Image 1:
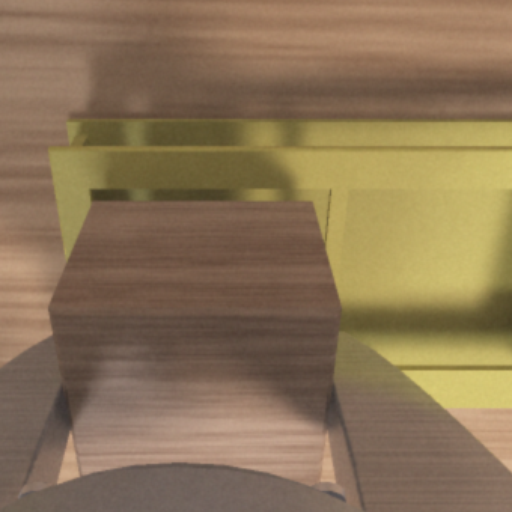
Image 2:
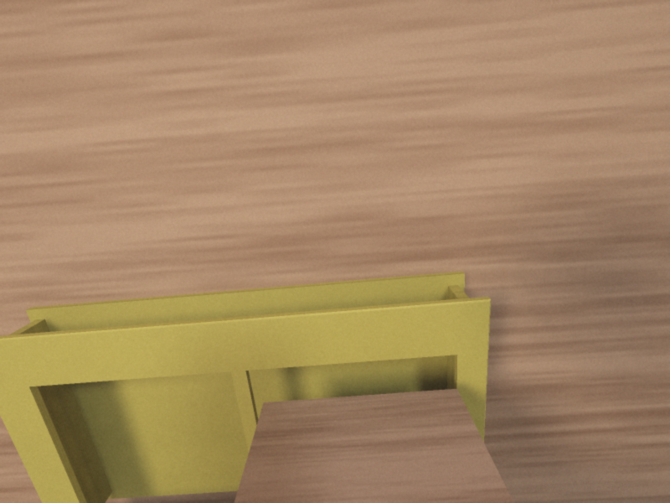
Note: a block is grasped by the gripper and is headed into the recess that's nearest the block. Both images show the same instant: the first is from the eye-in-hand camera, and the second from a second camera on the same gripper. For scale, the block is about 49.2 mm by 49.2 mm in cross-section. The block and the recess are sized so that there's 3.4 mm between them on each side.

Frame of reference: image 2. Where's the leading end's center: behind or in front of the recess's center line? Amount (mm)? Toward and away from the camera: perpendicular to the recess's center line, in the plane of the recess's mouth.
2.8 mm behind

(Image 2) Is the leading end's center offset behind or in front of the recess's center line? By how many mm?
2.8 mm behind
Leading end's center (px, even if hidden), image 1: (204, 288)
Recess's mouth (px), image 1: (211, 288)
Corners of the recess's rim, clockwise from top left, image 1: (89, 188), (331, 188), (313, 370), (112, 370)
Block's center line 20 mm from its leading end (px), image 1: (202, 342)
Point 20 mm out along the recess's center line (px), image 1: (210, 339)
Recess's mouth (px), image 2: (358, 445)
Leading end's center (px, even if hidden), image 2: (365, 466)
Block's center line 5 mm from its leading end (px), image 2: (366, 483)
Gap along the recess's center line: 4.2 mm
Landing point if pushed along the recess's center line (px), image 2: (364, 452)
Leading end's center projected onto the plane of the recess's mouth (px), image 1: (205, 278)
